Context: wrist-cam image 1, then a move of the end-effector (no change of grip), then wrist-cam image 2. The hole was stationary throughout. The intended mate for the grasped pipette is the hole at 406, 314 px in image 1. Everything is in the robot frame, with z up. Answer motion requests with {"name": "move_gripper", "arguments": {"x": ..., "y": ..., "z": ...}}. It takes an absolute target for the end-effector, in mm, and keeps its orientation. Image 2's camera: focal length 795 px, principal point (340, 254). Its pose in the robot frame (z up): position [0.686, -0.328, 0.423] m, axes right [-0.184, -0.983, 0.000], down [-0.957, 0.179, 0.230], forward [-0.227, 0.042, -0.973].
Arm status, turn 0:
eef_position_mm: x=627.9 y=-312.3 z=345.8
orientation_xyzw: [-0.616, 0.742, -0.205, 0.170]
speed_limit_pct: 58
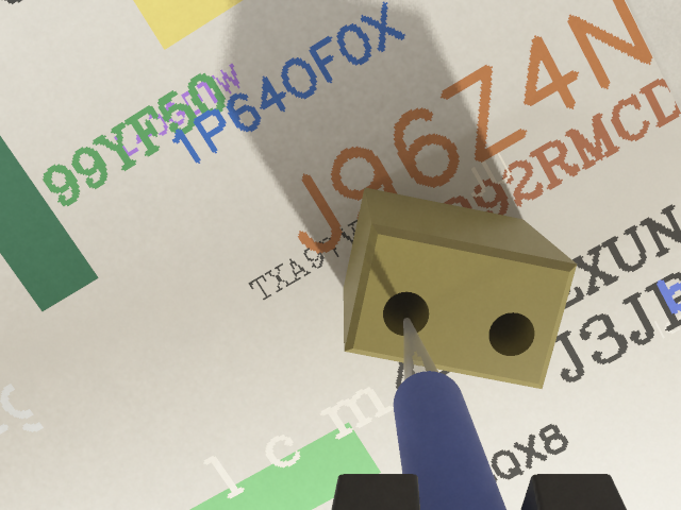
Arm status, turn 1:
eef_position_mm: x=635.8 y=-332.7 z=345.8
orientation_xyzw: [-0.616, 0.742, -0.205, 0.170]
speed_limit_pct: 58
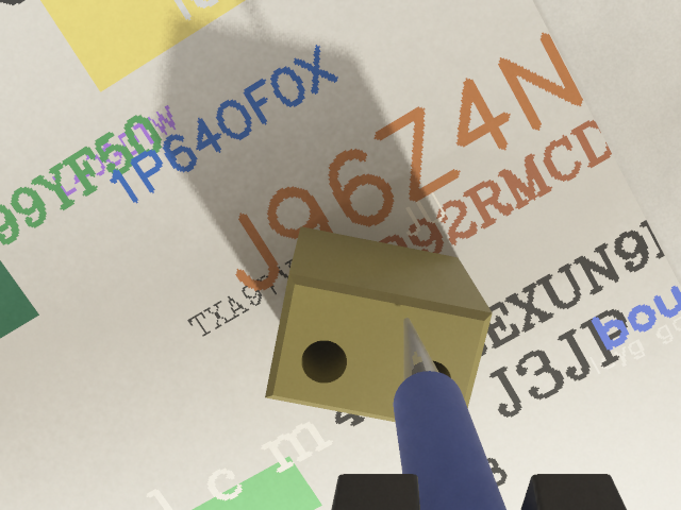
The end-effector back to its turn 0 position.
{"name": "move_gripper", "arguments": {"x": 627.9, "y": -312.3, "z": 345.8}}

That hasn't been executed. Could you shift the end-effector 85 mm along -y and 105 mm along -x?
{"name": "move_gripper", "arguments": {"x": 530.8, "y": -417.7, "z": 345.8}}

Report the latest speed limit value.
58%
